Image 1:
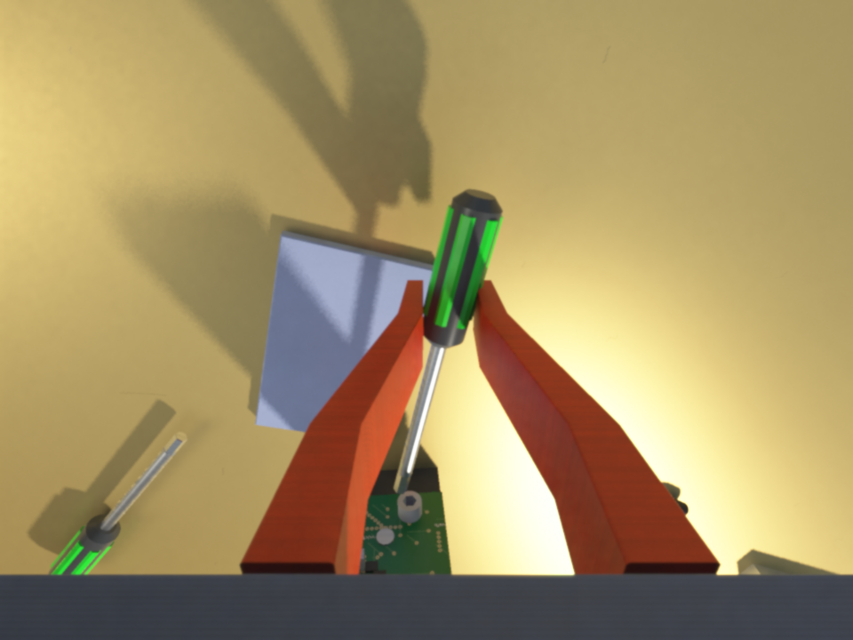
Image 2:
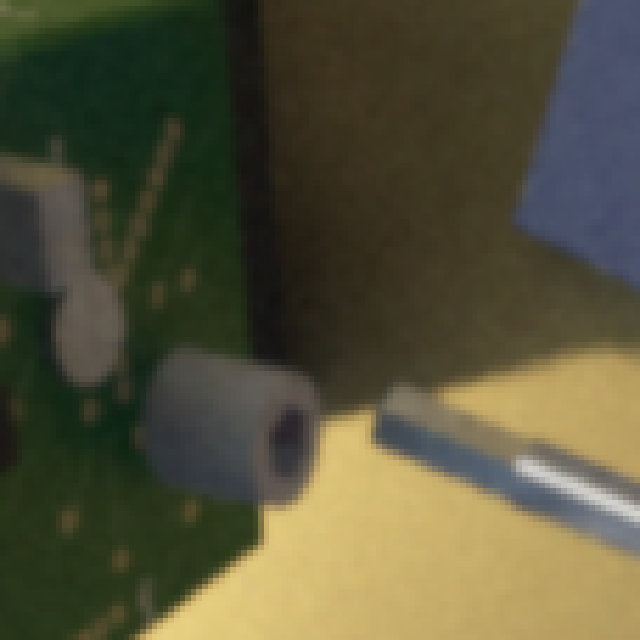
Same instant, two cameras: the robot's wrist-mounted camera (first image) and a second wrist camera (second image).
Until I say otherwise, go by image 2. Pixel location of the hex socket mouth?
(288, 441)

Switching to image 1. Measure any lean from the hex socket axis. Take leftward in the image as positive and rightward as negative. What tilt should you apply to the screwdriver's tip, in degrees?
-12°

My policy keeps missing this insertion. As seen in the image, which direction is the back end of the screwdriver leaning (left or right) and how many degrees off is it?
Right, 12 degrees

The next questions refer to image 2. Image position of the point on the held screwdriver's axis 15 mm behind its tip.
(591, 501)

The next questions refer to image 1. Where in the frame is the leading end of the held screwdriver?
(400, 489)

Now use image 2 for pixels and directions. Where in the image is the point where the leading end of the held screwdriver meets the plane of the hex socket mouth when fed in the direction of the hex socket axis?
(285, 392)

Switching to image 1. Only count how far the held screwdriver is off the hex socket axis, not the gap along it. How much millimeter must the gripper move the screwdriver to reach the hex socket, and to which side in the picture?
3.8 mm to the right

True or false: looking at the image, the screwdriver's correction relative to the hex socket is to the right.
True

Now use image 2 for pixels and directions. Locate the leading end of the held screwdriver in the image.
(385, 414)

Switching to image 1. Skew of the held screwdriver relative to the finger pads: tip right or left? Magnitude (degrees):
left, 12°

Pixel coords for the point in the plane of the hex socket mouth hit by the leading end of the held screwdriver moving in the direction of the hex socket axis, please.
(400, 501)

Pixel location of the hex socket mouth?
(409, 500)

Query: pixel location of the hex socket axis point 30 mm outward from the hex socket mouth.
(408, 448)

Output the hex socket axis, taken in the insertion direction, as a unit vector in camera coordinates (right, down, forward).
[0.00, 0.86, 0.51]
